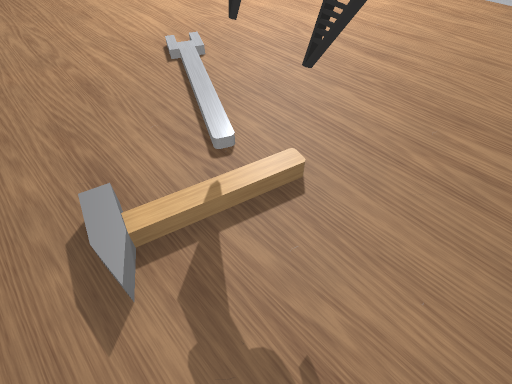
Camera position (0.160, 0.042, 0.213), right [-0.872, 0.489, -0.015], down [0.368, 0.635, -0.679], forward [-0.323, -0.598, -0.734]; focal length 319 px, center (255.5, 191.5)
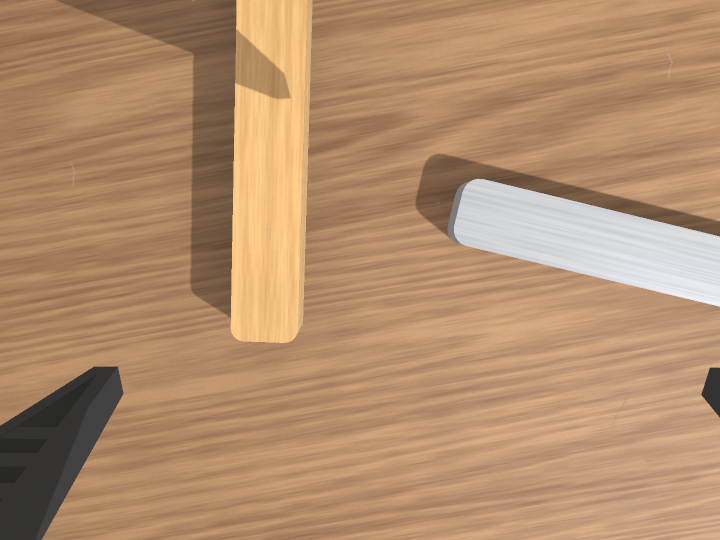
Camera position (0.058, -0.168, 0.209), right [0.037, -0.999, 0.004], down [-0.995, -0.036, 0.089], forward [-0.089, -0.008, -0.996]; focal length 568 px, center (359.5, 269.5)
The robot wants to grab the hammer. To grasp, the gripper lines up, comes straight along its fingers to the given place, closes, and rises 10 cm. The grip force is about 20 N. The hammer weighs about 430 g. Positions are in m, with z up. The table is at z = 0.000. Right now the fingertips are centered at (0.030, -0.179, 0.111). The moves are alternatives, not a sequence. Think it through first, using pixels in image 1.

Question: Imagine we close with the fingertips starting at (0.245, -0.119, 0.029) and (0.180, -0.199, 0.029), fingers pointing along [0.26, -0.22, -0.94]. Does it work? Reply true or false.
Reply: Open fingertips: (19, 276) and (100, 167)
Their height above the table: 0.029 m
Way in: clear.
Between the pads: nothing. They close 0.003 m short of it.
Answer: false

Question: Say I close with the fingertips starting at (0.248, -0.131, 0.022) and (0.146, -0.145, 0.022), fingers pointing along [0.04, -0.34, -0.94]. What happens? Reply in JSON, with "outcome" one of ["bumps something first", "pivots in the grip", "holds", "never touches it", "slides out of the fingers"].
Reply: Open fingertips: (21, 269) and (161, 199)
Their height above the table: 0.022 m
Way in: clear.
The fingers overlap it by 0.005 m from their tips.
Width at the pads: 0.026 m
Once gripped, the pads press on it about 5° from head-on.
Weight: about 430 g
Center of mass: (121, 227)
The pads can hold that.
Answer: {"outcome": "holds"}
